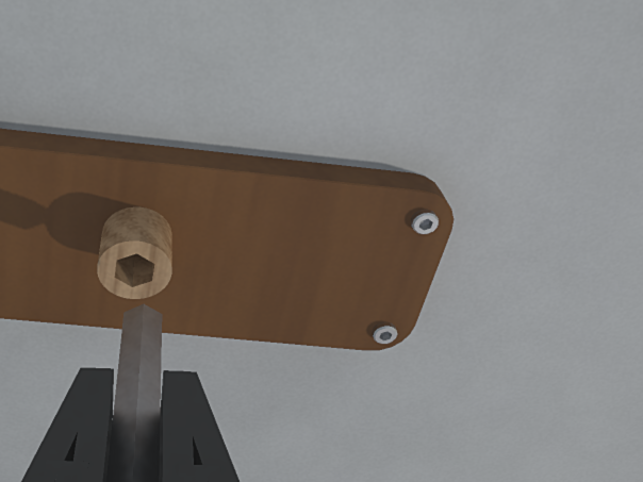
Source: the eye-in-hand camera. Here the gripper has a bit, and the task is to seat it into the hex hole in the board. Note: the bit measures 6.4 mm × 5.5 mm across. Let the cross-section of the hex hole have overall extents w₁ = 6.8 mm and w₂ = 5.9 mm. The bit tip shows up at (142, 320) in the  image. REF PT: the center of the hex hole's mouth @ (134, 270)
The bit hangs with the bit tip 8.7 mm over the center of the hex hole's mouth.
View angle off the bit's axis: 37 degrees
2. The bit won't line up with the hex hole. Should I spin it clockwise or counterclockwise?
Spin it 4° clockwise.
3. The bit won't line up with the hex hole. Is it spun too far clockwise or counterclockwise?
It's spun 4° too far counterclockwise.
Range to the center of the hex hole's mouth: 11.2 cm
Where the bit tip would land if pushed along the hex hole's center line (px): (144, 279)
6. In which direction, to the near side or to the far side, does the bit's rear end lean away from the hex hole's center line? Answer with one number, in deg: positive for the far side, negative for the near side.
-8
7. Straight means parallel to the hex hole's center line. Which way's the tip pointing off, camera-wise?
Away from the camera.
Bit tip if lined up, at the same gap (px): (131, 311)
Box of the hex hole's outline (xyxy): [114, 254, 154, 286]
